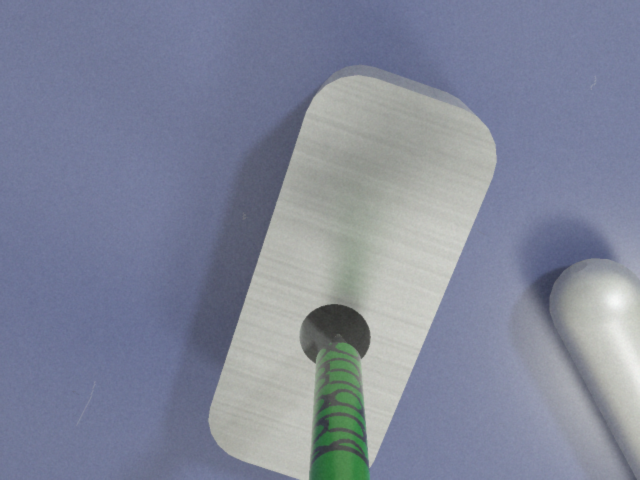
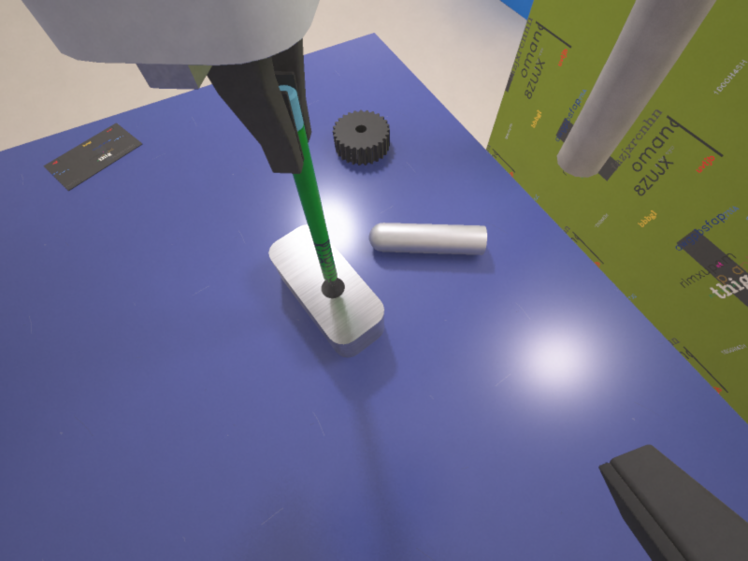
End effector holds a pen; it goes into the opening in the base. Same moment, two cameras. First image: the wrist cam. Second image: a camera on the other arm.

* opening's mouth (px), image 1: (334, 337)
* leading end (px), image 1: (338, 335)
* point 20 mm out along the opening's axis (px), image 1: (330, 375)
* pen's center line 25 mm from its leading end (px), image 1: (338, 382)
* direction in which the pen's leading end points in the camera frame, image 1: [0.02, -0.28, 0.96]
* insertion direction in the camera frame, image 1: [0.06, -0.30, 0.95]
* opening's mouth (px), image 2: (333, 287)
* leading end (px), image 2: (333, 286)
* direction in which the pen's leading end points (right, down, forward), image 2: [0.02, 0.51, 0.86]
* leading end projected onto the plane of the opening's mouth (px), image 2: (333, 286)
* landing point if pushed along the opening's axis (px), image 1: (338, 335)
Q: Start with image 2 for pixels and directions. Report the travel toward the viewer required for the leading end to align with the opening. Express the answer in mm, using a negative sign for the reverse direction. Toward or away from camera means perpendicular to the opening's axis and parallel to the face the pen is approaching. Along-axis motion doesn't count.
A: 0.9
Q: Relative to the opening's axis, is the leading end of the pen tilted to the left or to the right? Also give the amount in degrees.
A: 1° left
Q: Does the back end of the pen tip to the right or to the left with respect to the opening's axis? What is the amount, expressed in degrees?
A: 1° right
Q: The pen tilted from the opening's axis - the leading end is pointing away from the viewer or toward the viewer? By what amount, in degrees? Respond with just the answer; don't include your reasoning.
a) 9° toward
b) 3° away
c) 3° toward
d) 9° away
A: c
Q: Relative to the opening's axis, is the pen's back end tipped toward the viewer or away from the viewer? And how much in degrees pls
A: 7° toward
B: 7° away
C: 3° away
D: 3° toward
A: C
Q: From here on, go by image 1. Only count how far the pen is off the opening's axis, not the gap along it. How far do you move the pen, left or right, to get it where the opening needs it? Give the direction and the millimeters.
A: 0.8 mm left
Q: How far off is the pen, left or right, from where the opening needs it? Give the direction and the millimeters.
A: 0.8 mm right
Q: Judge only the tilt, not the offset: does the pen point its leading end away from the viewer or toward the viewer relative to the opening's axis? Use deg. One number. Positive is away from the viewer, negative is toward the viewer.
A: 2
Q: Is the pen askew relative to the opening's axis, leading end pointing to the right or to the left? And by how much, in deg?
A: 2° left
